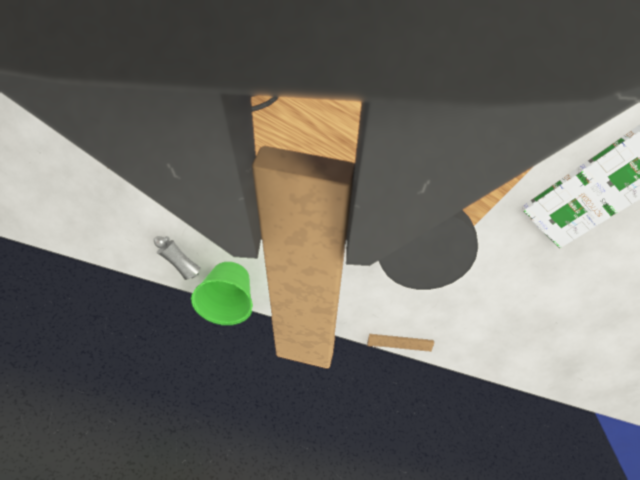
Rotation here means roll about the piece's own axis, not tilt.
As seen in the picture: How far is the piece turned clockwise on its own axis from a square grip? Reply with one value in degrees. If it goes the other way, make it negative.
10.0
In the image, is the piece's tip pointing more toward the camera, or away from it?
Away
